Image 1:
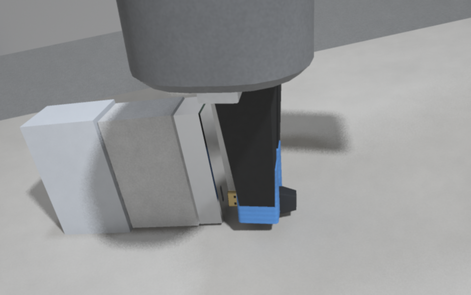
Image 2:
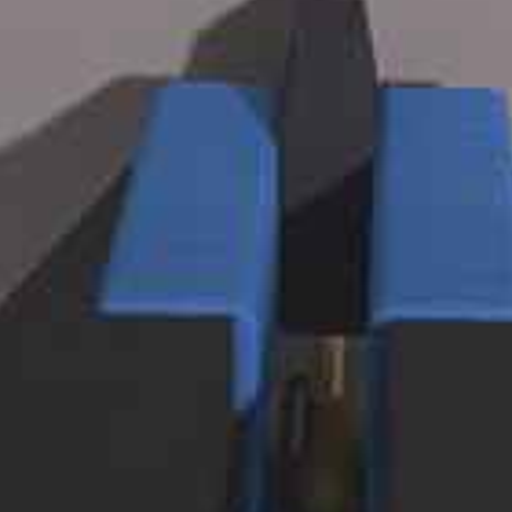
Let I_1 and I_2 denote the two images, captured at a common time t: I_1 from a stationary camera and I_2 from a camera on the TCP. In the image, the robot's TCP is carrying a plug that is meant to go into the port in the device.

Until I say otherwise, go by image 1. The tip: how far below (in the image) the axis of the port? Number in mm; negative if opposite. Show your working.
Tip at [228, 198], port at [221, 193]
Gap along the axis ≈ 3.1 mm
Pushed straight in, it lands at [221, 198]
Its miss has a component of 5.4 px toward the bottom of the picture
Scale that way ≈ 2.19 px/mm
Offset = 5.4 / 2.19 = 2.5 mm
Answer: 2.5
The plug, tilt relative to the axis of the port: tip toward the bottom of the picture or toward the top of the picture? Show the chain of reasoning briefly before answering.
Tip at [228, 198]
30 mm back along its center line: [294, 200]
If it were straight, that would be at [294, 195]
The difference has a component of 4.8 px toward the bottom of the picture
At about 2.27 px/mm, that's 4.8 / 2.27 = 2.1 mm
Its tail end leans asin(2.1 / 30) = 4° that way, so its tip points toward the top of the picture
Answer: up
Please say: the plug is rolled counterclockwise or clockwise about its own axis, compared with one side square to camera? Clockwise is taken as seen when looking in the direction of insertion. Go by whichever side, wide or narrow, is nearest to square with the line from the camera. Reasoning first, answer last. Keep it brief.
Across its tip, its midline runs from [227, 191] to [229, 205]
Square to the camera, that would run from [228, 189] to [228, 207]
So it's rolled about 35° counterclockwise
Answer: counterclockwise
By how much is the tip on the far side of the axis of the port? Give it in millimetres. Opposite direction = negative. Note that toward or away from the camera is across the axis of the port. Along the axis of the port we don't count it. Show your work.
Image 1: tip at [228, 198], port at [221, 193]
Image 2: tip at [326, 368], port at [298, 412]
Let g be the gap along the axis, d the offset away from image 1's camera, and s the offset downward in image 1
s ≈ 2.5 mm
In image 1 it looks 2.8 mm out along the axis: 0.97 g + 0.25 d = 2.8
In image 2 it looks 2.1 mm across the axis (right is positive): -0.79 d + 0.61 s = 2.1
Solving: g = 3.1 mm, d = -0.7 mm
Answer: -0.7
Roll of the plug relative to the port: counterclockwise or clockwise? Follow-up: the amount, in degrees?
0°
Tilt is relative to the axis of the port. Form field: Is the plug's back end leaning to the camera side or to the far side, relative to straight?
The back end leans 3° to the far side.
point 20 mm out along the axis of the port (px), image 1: [264, 191]
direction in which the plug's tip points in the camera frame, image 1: [-0.99, 0.00, 0.17]
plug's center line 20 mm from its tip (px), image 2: [328, 149]
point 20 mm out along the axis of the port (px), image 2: [299, 211]
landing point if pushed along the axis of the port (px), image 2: [325, 398]
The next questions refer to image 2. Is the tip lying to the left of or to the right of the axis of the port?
right
